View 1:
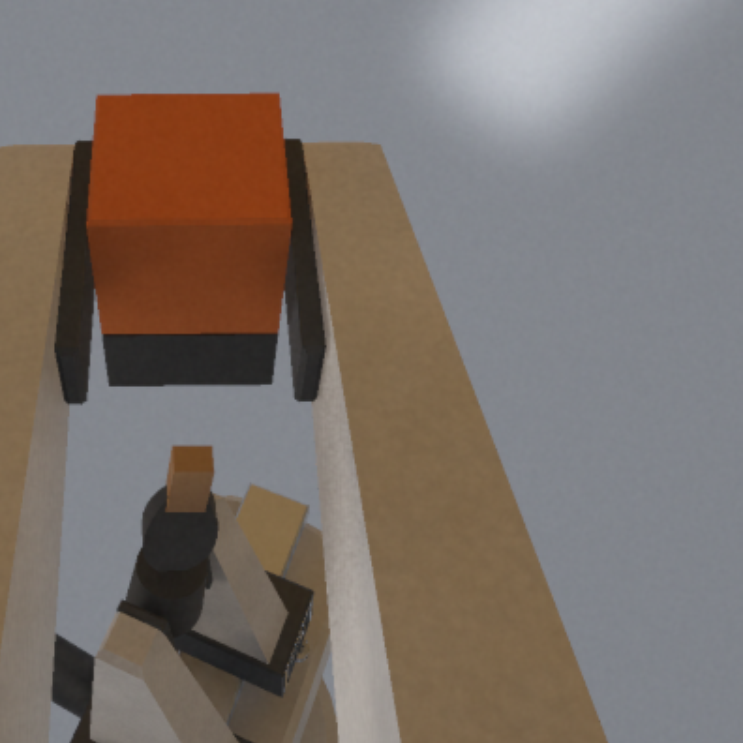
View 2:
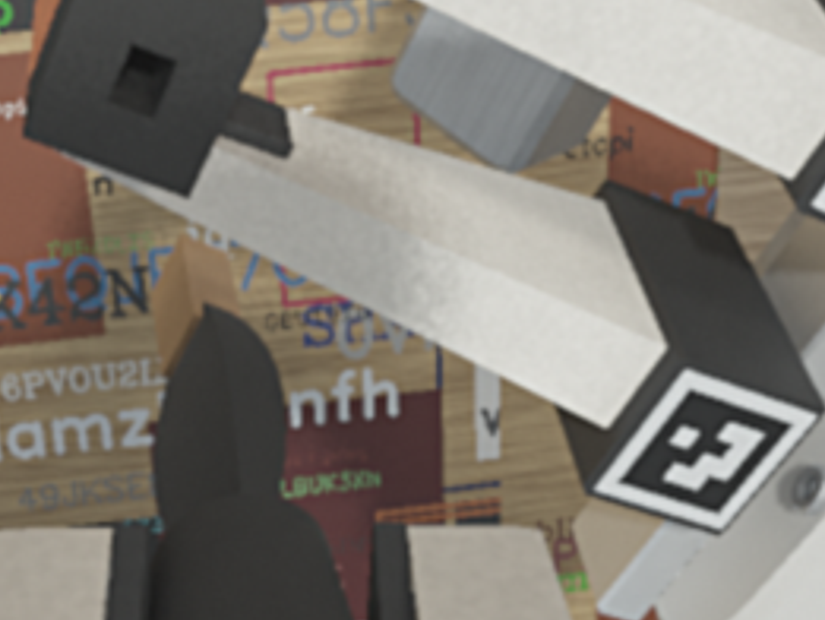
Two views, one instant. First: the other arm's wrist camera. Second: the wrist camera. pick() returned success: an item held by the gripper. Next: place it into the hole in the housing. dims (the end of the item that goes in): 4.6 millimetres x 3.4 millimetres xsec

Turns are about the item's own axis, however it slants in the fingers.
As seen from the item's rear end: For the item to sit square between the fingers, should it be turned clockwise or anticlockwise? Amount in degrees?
Anticlockwise, 27 degrees

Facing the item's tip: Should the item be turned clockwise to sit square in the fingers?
Yes
